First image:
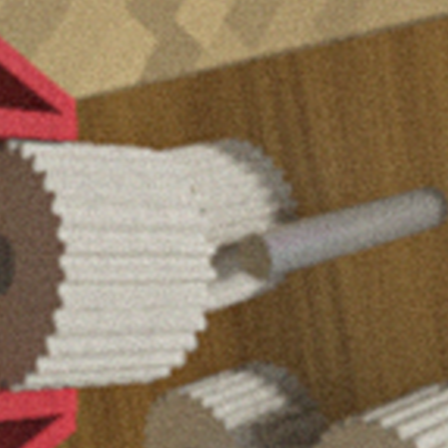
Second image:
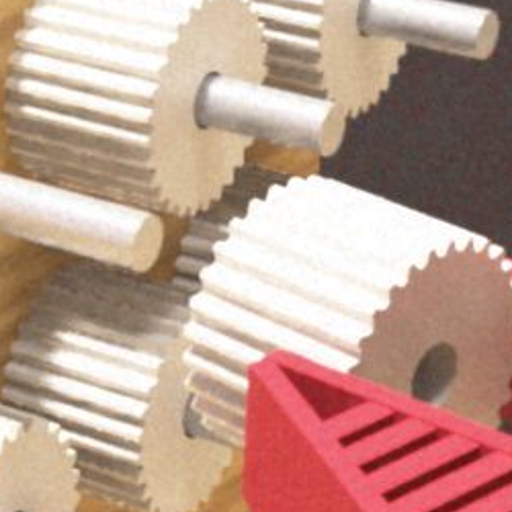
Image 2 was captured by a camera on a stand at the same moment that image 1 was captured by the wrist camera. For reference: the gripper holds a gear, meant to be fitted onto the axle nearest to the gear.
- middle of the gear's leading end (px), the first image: (139, 265)
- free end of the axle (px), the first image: (254, 257)
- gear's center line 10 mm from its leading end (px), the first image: (54, 265)
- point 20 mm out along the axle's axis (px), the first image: (103, 300)
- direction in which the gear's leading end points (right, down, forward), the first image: [0.84, 0.00, 0.54]
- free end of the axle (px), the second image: (147, 243)
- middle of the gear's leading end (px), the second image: (278, 310)
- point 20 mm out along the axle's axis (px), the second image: (359, 301)
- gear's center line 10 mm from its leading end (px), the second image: (374, 351)
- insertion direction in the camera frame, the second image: [-0.78, -0.18, 0.60]
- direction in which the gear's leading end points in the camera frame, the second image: [-0.63, -0.25, 0.74]
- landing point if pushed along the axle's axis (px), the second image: (133, 269)
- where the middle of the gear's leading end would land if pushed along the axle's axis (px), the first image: (240, 237)
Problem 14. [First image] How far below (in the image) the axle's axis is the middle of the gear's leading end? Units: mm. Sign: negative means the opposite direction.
-2.4
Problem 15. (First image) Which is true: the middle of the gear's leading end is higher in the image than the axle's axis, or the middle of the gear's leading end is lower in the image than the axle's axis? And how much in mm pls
2.4 mm higher
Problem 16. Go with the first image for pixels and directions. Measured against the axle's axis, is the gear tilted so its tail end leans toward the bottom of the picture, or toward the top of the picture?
up
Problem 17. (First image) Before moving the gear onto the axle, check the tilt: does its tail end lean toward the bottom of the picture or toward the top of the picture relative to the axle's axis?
up
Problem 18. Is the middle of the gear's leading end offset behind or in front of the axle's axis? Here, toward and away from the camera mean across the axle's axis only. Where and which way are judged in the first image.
behind
